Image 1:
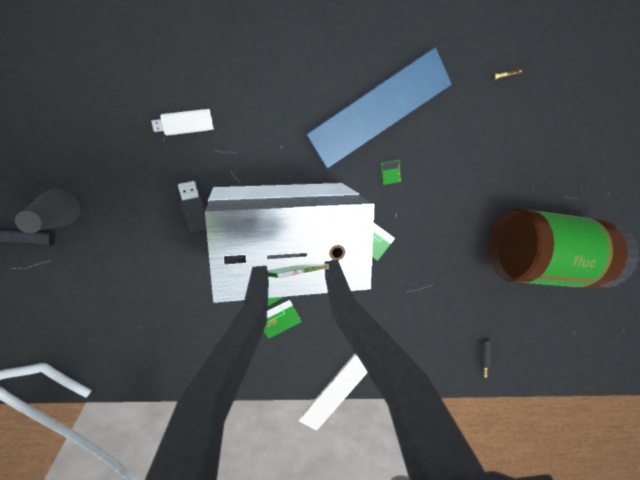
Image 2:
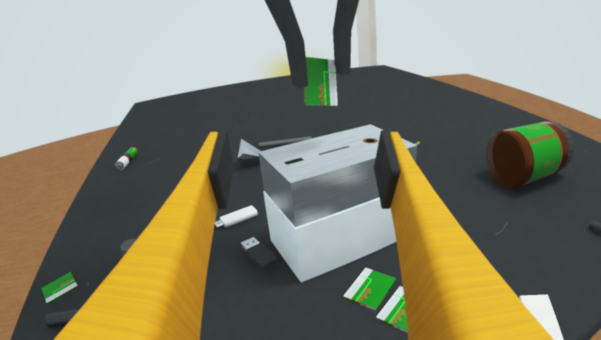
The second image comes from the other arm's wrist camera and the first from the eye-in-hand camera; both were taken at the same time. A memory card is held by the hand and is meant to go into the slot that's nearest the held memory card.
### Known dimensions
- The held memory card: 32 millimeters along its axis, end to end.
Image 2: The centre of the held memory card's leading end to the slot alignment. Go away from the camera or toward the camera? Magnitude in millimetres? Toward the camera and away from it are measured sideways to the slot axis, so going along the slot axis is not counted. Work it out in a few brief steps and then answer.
Image 2: leading end at [321, 105], slot at [334, 150]
Image 1: leading end at [283, 269], slot at [287, 256]
Let g be the gap along the axis, d the offset away from image 2's camera, and s the offset to the right in image 2
s ≈ -7.1 mm
In image 2 it looks 29.9 mm out along the axis: 0.92 g + 0.39 d + 0.01 s = 29.9
In image 1 it looks 5.8 mm out along the axis: 0.35 g - 0.65 d + 0.67 s = 5.8
Solving: g = 32.1 mm, d = 1.1 mm
So: Toward, 1.1 mm
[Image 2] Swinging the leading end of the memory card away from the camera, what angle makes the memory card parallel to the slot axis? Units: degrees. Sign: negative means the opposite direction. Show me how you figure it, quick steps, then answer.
If it were straight, the memory card would be seen about 75° from end-on
It's seen about 97° from end-on
Its rear end leans 97 - 75 = 22° away from the camera, so its leading end points toward the camera
So: 22
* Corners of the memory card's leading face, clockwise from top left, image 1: [260, 271], [305, 263], [305, 267], [261, 275]
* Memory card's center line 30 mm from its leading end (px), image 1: [302, 270]
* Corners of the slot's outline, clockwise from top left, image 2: [317, 153], [348, 145], [350, 146], [319, 155]
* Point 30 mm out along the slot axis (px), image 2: [332, 108]
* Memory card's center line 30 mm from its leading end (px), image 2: [319, 61]
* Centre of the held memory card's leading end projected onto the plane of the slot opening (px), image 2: [324, 150]
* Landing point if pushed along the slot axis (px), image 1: [277, 249]
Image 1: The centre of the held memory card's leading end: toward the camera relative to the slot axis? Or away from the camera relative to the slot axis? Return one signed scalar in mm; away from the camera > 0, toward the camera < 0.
-5.8
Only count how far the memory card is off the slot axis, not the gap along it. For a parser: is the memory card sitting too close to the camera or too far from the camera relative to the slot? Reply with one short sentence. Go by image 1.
It is too close to the camera.
